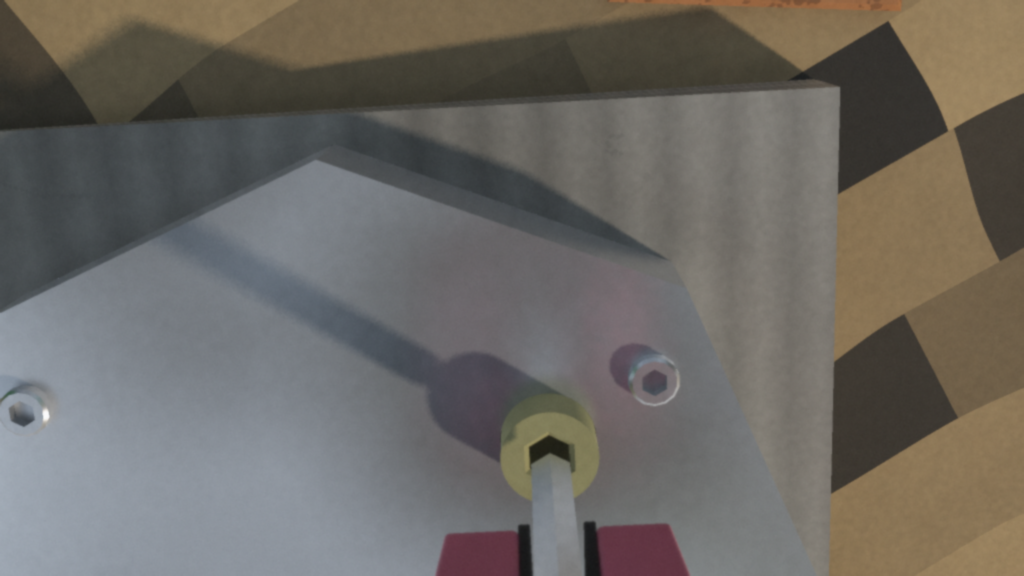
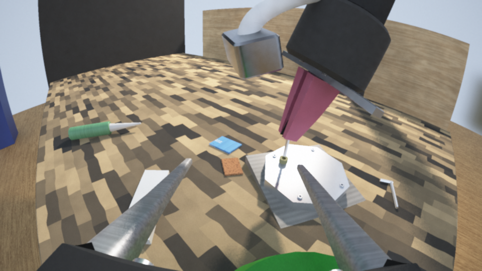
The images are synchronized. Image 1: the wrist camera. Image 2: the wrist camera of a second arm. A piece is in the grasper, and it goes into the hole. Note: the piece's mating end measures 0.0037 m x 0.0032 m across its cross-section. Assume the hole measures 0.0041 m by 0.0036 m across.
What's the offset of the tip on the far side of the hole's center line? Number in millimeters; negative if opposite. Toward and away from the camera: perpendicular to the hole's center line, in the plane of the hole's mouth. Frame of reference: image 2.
0.0
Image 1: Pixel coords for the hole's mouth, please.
(549, 458)
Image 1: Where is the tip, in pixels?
(550, 472)
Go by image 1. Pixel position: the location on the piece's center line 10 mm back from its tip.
(554, 528)
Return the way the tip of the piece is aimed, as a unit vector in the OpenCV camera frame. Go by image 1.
[0.00, -0.26, 0.97]
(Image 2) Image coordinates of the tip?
(284, 155)
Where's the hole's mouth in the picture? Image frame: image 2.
(283, 158)
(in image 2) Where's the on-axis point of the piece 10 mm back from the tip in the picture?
(286, 147)
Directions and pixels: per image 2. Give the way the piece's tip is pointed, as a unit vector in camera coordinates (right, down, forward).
[-0.06, 0.82, 0.56]
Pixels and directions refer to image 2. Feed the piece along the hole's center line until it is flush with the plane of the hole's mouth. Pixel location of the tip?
(283, 158)
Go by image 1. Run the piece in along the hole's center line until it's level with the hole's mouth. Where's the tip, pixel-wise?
(549, 458)
